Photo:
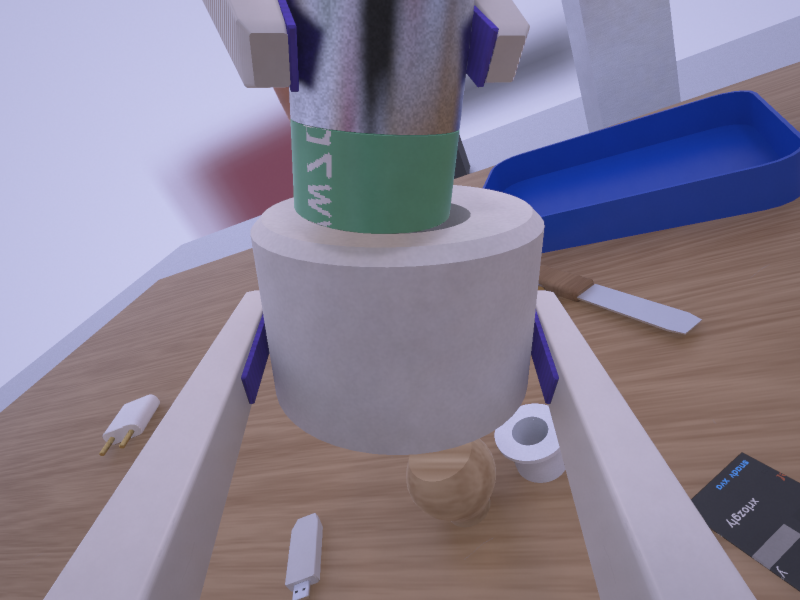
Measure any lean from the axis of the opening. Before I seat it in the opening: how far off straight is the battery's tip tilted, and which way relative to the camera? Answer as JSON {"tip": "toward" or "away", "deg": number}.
{"tip": "away", "deg": 4}

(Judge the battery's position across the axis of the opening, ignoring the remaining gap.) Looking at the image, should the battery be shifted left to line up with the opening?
No

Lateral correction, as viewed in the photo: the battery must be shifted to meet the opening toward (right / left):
Right

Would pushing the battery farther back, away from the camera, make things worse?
No

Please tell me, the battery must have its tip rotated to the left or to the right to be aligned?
To the right.

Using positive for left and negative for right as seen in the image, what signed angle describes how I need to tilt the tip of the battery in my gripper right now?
-5°

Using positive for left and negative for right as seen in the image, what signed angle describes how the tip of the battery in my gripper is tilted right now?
5°
